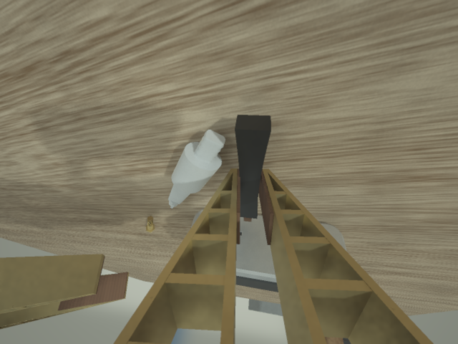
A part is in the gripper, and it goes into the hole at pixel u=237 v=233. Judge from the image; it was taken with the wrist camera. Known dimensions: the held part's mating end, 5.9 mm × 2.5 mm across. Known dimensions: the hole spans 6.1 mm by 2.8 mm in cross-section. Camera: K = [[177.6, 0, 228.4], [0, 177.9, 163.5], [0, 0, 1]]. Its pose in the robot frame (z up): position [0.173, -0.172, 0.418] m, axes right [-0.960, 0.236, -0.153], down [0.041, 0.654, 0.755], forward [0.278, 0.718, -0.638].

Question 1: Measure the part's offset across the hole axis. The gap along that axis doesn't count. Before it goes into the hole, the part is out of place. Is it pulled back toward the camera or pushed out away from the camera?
Pushed out
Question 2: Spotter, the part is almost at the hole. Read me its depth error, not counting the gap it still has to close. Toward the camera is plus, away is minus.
-7.4 mm
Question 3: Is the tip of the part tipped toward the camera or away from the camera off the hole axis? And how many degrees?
Toward, 0.1 degrees
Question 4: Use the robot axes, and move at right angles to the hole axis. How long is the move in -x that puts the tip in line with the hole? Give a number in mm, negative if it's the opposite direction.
-6.3
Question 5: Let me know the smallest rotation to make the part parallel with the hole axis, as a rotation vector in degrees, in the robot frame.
[0, 0, -1]
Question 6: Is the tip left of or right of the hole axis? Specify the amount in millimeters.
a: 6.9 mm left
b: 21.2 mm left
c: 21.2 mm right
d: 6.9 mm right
d
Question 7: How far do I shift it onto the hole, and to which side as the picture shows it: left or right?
6.9 mm to the left
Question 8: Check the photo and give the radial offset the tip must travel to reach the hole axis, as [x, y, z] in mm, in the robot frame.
[6.3, -1.3, 7.7]
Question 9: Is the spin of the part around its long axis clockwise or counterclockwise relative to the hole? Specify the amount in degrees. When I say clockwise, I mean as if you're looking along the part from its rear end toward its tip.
Hard to tell from this view: probably between 18.0 degrees clockwise and 13.0 degrees counterclockwise. A closer look or another angle would help.
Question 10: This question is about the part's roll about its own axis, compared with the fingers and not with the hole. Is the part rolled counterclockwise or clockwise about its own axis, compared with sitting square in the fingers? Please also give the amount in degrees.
Hard to tell from this view: probably between 18.0 degrees clockwise and 13.0 degrees counterclockwise. I'd look again from closer, or from another side.
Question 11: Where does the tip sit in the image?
(247, 219)
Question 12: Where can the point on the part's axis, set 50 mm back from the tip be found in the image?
(249, 181)
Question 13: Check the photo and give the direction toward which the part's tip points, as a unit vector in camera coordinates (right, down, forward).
[0.05, 0.65, 0.76]
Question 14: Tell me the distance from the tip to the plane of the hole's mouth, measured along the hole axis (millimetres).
8.5 mm
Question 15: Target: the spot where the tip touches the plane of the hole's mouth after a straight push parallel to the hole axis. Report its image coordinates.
(247, 224)
